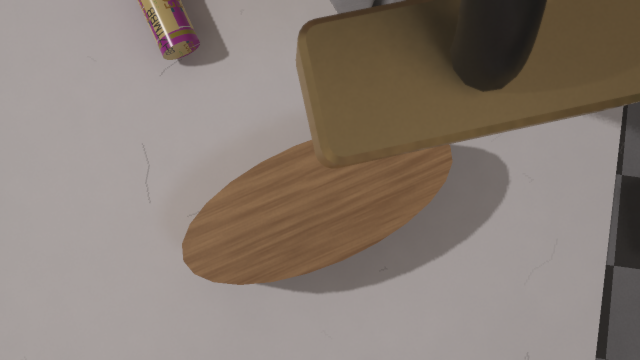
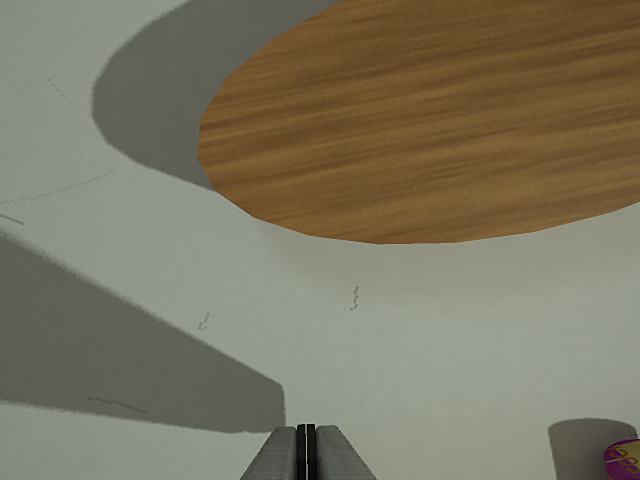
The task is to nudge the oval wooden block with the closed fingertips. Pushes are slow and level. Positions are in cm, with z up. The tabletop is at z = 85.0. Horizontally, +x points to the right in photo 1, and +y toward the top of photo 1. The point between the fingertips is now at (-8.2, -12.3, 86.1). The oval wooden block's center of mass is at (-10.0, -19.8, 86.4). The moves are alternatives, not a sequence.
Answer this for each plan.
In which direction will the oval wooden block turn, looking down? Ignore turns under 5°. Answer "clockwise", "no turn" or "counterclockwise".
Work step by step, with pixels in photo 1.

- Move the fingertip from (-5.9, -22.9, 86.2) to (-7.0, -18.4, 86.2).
Center of mass: (318, 205)
Path: (425, 286) to (395, 170)
Looking along the push, its line passes 3.3 cm right of the center of mass.
Pushing on the right turns it counterclockwise.
Answer: counterclockwise

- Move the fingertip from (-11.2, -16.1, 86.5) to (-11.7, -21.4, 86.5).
Center of mass: (318, 205)
Path: (287, 110) to (273, 247)
Looking along the push, its line passes 1.5 cm right of the center of mass.
Pushing on the right turns it counterclockwise.
Answer: counterclockwise

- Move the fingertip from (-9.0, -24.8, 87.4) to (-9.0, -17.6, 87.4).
Center of mass: (318, 205)
Path: (344, 341) to (346, 146)
Looking along the push, its line passes 1.0 cm right of the center of mass.
Pushing on the right turns it counterclockwise.
Answer: counterclockwise
